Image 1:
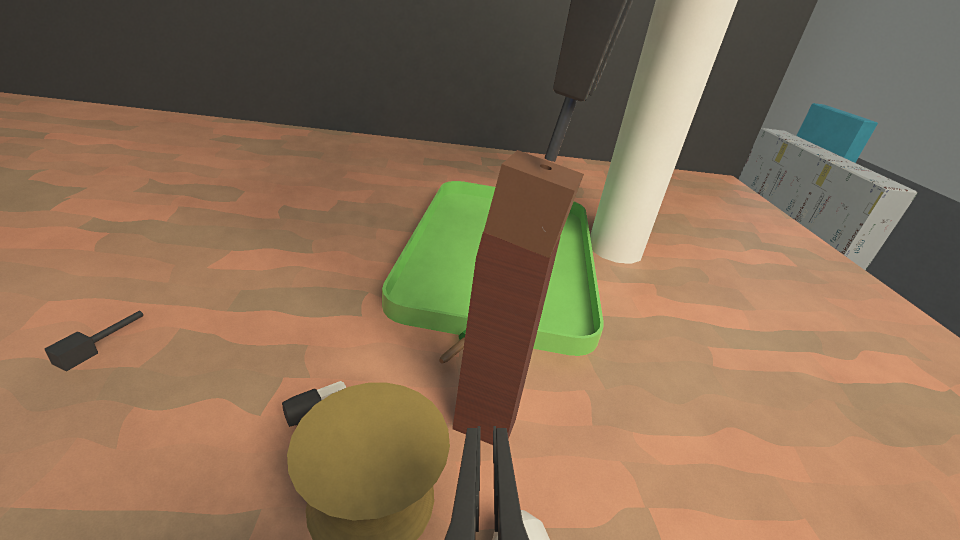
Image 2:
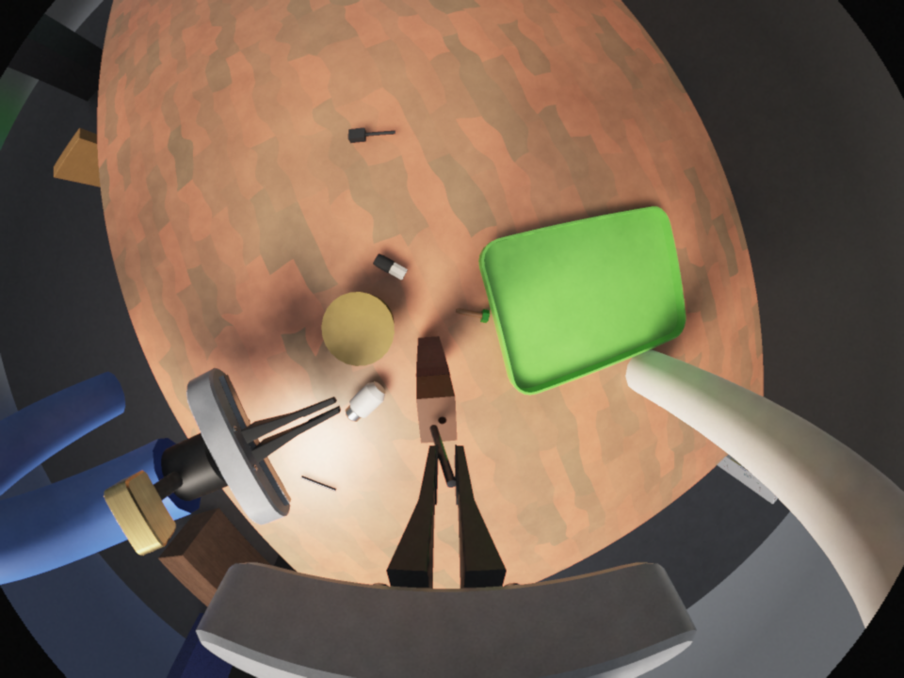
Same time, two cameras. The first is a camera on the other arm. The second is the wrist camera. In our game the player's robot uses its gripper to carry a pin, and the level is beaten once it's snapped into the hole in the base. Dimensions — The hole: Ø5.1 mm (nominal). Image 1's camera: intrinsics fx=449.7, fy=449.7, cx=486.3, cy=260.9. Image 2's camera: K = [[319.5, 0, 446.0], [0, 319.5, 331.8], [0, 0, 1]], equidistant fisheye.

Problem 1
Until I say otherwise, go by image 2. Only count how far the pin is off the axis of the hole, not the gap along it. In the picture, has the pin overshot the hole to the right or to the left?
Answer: It has overshot to the left.
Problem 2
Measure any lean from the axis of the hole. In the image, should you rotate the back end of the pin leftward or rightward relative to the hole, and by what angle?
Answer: Leftward, 7°
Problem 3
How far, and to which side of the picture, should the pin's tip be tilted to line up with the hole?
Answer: 7° to the right
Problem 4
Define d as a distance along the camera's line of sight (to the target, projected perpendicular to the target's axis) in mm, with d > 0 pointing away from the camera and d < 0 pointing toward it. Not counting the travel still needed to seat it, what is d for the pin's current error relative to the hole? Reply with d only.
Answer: 1.1
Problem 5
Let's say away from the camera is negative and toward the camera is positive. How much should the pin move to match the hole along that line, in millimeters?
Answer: +1.1 mm
